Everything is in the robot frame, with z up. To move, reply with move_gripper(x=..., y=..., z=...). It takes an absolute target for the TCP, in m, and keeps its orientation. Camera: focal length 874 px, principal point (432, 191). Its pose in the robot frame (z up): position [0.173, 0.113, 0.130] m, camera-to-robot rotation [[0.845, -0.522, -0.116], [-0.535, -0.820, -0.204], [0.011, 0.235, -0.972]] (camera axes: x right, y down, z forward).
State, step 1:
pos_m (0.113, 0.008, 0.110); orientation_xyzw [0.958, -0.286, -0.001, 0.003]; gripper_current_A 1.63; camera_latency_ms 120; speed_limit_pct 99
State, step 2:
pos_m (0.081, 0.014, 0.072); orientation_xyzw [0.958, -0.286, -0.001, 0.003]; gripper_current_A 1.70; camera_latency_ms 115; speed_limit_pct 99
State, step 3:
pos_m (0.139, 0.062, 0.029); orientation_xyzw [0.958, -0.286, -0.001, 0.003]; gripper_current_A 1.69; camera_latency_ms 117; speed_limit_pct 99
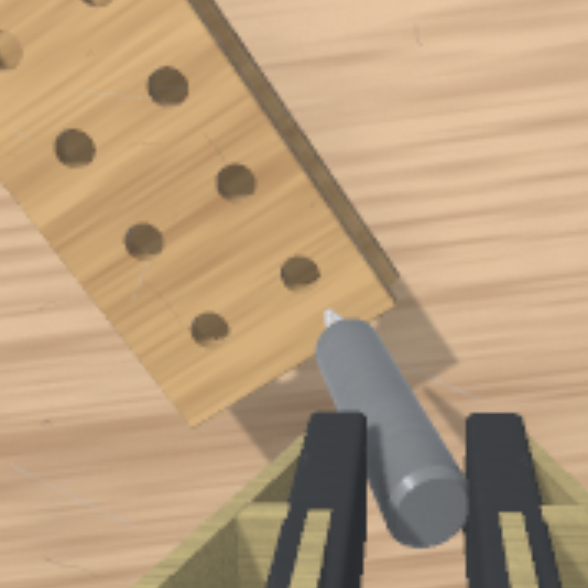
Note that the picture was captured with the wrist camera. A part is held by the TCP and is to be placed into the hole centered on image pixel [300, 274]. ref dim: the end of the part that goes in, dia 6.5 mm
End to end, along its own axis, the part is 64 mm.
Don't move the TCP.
move_gripper(x=0.139, y=0.062, z=0.029)
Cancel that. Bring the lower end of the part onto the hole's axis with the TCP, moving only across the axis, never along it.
move_gripper(x=0.136, y=0.069, z=0.029)
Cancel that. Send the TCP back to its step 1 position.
move_gripper(x=0.113, y=0.008, z=0.110)
